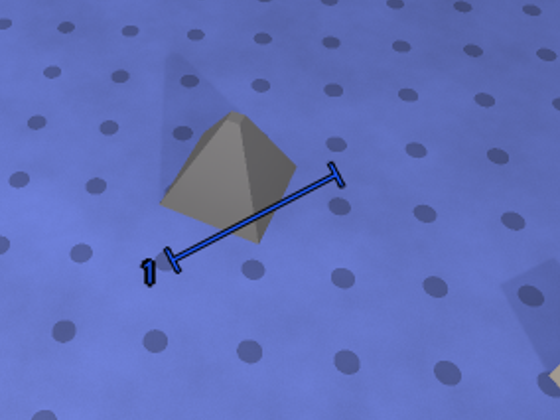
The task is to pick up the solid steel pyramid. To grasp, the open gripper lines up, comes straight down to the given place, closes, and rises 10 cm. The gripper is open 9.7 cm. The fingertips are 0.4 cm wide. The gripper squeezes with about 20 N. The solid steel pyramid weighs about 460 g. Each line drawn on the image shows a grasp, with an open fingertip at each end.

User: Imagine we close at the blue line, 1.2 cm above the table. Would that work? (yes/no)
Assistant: no
